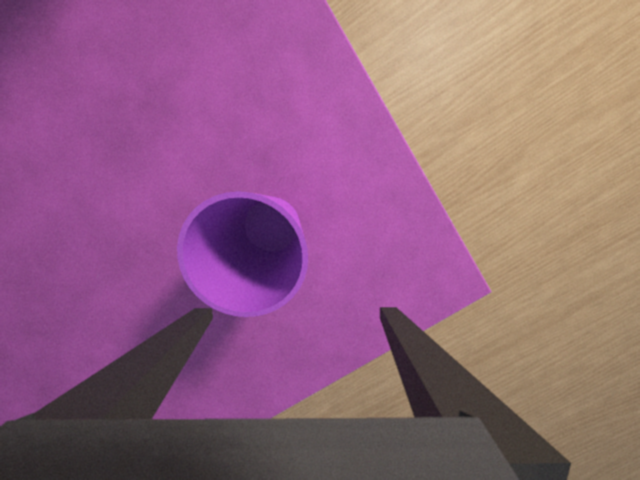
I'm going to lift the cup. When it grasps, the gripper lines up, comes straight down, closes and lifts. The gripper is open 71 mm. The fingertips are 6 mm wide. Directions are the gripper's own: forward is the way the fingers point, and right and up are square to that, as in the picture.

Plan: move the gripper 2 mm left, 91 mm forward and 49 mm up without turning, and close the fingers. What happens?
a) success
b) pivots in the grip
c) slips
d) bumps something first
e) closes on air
d
